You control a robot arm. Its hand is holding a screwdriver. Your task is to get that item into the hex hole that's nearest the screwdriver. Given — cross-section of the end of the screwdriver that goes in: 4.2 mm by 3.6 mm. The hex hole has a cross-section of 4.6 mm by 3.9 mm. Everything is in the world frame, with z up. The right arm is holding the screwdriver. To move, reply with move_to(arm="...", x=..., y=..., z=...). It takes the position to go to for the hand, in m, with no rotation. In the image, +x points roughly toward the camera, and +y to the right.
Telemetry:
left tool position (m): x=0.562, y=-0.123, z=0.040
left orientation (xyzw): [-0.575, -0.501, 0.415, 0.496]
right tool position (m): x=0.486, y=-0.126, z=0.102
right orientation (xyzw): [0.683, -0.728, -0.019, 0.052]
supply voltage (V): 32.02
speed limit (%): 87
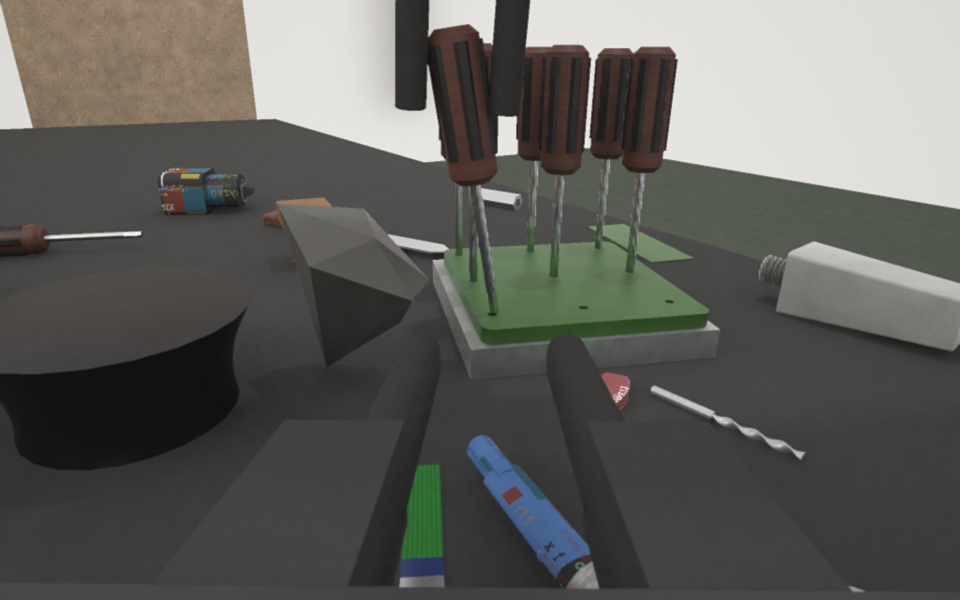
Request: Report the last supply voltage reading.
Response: 32.02 V
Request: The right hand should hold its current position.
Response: move_to(arm="right", x=0.486, y=-0.126, z=0.102)
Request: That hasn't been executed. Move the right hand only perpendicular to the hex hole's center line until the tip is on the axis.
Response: move_to(arm="right", x=0.487, y=-0.127, z=0.102)
